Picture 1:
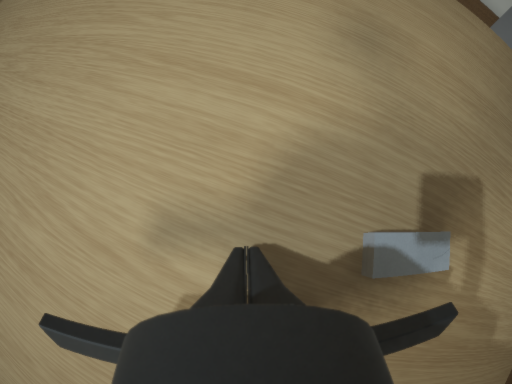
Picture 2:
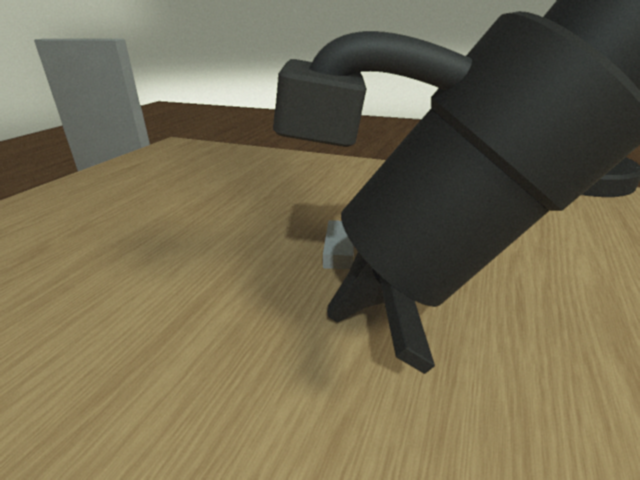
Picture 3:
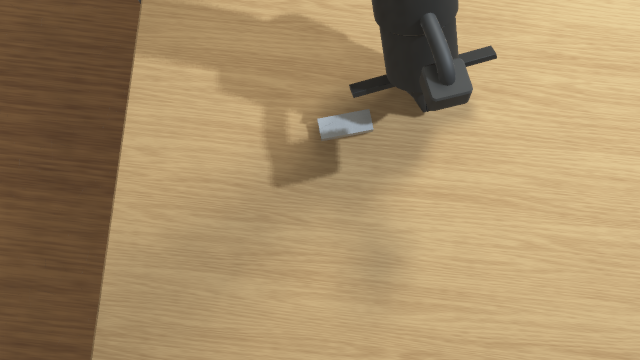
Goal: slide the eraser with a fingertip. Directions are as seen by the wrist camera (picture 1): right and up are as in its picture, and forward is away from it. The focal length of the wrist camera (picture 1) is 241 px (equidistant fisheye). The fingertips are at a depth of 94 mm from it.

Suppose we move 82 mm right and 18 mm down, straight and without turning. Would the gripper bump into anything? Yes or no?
Yes

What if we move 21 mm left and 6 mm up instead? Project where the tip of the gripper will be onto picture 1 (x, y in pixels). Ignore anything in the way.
(195, 238)

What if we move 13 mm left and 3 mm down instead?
(213, 259)

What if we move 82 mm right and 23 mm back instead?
(453, 253)
